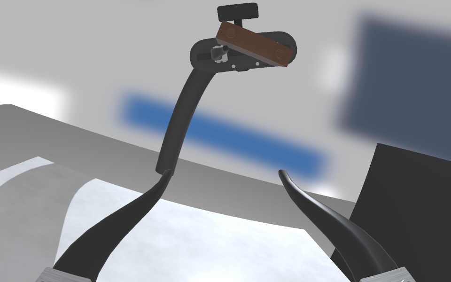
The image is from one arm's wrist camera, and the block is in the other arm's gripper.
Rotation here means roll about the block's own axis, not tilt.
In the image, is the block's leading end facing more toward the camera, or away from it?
Toward

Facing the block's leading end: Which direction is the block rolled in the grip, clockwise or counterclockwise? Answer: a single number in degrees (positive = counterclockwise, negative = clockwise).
-28.6

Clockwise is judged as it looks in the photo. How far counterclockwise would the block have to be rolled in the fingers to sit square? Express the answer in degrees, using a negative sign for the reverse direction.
28.6

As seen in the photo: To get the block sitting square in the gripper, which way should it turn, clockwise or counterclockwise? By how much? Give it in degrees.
Counterclockwise, 28.6°
